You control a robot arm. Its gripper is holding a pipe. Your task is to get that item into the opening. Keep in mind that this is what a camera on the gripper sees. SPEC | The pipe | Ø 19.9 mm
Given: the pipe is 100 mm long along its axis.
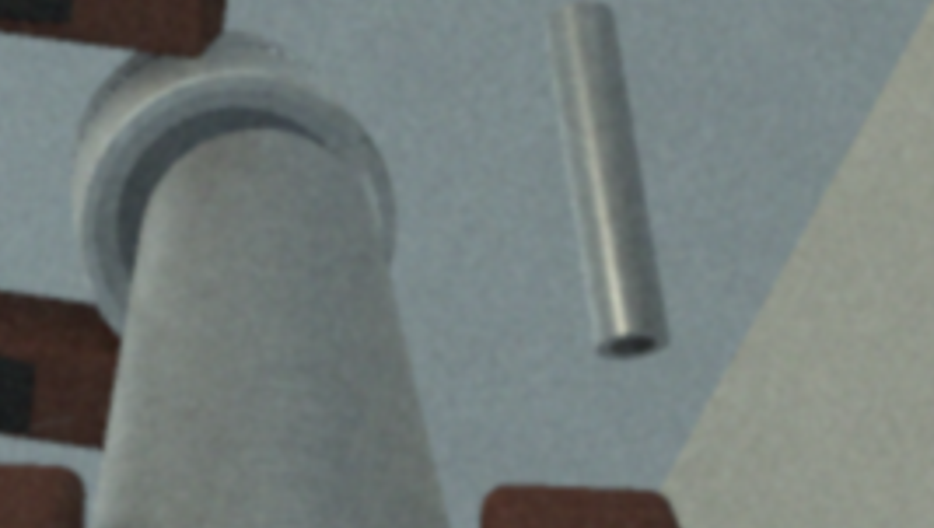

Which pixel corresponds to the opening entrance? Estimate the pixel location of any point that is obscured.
(238, 230)
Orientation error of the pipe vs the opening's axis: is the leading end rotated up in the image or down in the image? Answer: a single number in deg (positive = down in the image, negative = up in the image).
0
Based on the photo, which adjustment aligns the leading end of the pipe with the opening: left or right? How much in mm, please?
0.5 mm left
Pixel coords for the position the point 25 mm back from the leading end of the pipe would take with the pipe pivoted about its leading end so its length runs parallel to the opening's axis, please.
(295, 329)
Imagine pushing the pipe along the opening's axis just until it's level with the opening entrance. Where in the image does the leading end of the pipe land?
(243, 209)
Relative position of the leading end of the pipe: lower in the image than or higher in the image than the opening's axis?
higher
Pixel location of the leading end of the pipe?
(259, 246)
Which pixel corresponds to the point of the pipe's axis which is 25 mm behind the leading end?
(262, 329)
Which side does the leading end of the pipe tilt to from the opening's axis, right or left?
right
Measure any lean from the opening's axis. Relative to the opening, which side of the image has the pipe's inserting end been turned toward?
Right
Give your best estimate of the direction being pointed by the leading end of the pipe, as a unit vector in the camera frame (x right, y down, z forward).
[0.01, -0.24, 0.97]
